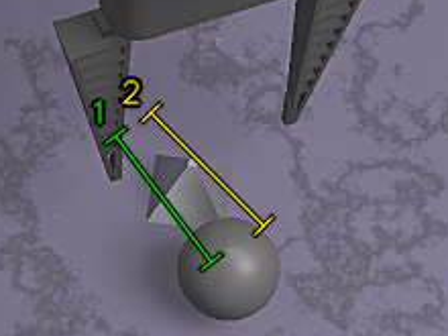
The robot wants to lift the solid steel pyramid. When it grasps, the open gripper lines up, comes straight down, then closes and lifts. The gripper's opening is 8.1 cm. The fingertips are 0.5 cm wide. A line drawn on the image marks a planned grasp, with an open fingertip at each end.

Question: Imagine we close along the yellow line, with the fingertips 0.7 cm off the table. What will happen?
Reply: It slips out of the fingers as they lift.
